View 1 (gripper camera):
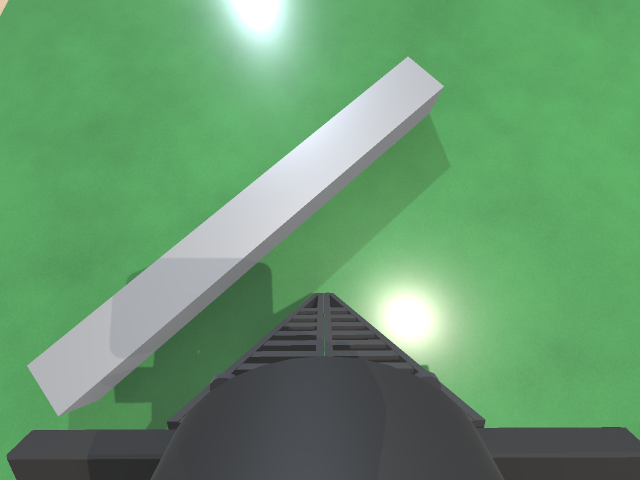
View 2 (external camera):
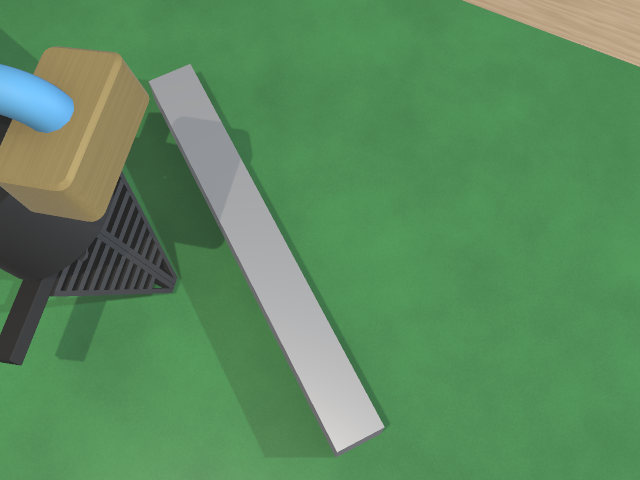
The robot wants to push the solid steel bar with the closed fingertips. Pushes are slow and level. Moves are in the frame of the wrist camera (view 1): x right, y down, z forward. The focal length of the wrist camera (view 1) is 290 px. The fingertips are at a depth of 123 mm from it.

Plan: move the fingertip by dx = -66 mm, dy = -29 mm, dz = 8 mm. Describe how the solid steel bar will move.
It slides, and turns clockwise by about 20° (seen from above).

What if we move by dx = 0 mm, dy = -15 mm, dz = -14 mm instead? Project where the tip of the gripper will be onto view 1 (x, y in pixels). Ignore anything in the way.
(324, 265)

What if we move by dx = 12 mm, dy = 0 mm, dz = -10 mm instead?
(354, 303)
